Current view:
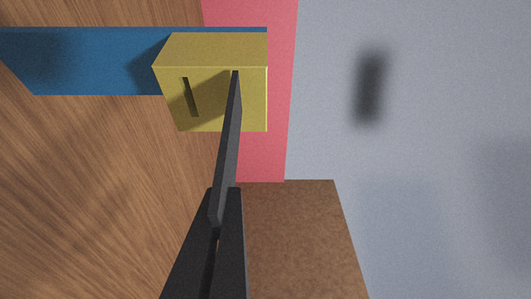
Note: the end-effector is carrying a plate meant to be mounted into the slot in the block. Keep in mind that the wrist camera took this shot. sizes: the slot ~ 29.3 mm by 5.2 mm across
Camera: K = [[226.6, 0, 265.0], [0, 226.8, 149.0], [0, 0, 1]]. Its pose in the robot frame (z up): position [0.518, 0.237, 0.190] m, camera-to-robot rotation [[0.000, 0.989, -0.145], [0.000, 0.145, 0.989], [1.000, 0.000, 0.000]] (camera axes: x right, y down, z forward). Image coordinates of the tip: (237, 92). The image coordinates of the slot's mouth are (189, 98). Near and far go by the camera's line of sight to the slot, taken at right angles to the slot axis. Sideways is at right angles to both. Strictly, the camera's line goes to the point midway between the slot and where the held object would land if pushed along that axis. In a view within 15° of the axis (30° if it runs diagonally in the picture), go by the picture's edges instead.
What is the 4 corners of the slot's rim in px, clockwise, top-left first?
(178, 76), (187, 76), (199, 117), (191, 117)
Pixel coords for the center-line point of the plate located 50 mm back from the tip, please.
(228, 164)
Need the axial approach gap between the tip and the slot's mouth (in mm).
5.1 mm
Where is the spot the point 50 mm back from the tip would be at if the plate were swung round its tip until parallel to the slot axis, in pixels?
(228, 164)
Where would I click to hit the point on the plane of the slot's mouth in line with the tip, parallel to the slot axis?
(238, 86)
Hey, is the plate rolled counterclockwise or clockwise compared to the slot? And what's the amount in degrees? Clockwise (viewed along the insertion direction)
0°
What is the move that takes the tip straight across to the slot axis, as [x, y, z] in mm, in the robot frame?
[4.4, 7.0, -30.2]
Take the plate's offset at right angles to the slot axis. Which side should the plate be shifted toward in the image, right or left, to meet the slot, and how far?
Left, 25.3 mm
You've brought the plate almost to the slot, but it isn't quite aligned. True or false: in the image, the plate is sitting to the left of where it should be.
False
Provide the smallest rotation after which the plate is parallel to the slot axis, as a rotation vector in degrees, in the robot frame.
[0, 0, 0]
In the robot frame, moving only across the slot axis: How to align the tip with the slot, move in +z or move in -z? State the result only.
-z
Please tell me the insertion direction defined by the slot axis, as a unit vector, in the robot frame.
[-0.85, 0.53, 0.00]
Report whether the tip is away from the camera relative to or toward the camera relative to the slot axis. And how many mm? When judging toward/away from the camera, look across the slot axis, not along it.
toward, 18.5 mm
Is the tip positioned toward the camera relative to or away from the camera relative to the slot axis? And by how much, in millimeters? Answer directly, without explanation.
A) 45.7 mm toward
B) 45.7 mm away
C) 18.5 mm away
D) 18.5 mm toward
D
